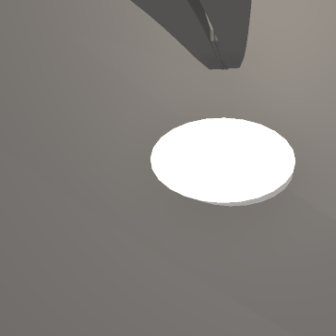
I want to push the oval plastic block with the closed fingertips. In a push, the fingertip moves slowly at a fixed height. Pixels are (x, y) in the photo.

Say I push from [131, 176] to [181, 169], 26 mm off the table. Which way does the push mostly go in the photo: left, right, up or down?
right

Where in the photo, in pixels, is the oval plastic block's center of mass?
[227, 165]

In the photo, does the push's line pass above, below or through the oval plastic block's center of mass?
Through it

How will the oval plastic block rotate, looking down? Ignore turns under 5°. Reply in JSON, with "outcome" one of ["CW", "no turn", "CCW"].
{"outcome": "no turn"}
